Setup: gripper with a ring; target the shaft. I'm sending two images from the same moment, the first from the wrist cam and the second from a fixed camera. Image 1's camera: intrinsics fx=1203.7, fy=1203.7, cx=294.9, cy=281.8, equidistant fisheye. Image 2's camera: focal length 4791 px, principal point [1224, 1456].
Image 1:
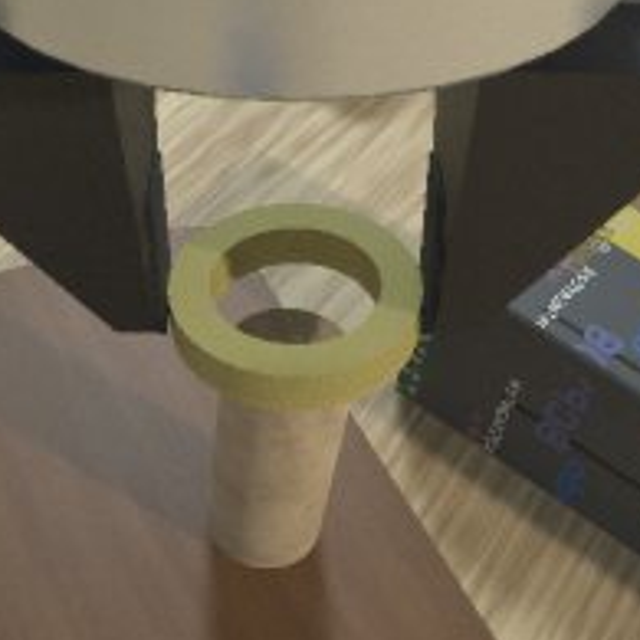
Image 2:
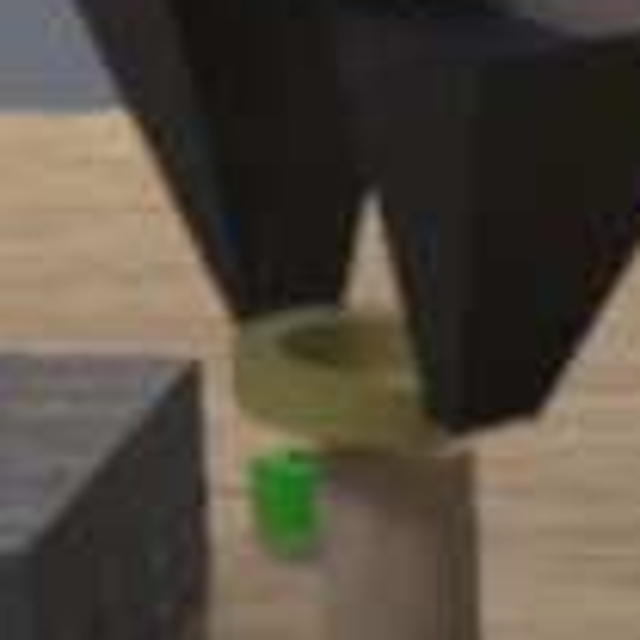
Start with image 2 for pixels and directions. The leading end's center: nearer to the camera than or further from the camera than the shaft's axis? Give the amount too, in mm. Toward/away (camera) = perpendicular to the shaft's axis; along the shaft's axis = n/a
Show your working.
Image 2: leading end at [379, 402], shaft at [396, 445]
Image 1: leading end at [295, 319], shaft at [291, 357]
Let g be the gap along the axis, d the offset away from image 2's camera, and s the offset to the right in image 2
s ≈ -1.6 mm
In image 2 it looks 4.6 mm out along the axis: 0.98 g + 0.18 d = 4.6
In image 1 it looks -0.4 mm across the axis (right is positive): 0.9 d - 0.43 s = -0.4
Solving: g = 4.9 mm, d = -1.2 mm
Answer: Nearer, 1.2 mm
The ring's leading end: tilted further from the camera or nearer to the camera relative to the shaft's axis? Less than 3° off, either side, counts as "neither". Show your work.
If it were straight, the ring would be seen about 80° from end-on
It's seen about 73° from end-on
Its rear end leans 80 - 73 = 7° nearer to the camera, so its leading end points further from the camera
Answer: Further
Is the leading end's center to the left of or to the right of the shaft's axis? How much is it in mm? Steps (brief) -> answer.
Leading end at [379, 402], shaft at [396, 445]
Gap along the axis ≈ 4.9 mm
Pushed straight on, it lands at [381, 447]
Its miss has a component of 15.3 px to the left
Scale that way ≈ 9.43 px/mm
Offset = 15.3 / 9.43 = 1.6 mm
Answer: Left, 1.6 mm
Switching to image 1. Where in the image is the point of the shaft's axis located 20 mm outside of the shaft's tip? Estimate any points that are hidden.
[312, 242]
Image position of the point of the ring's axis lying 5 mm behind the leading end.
[295, 290]
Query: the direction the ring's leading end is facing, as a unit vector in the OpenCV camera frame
[0.00, 0.74, 0.68]
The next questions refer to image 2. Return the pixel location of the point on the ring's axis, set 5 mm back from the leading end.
[379, 357]
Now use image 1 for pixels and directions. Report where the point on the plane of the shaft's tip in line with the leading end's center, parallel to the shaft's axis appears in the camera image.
[290, 345]
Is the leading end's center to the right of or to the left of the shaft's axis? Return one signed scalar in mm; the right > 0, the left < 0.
-0.4
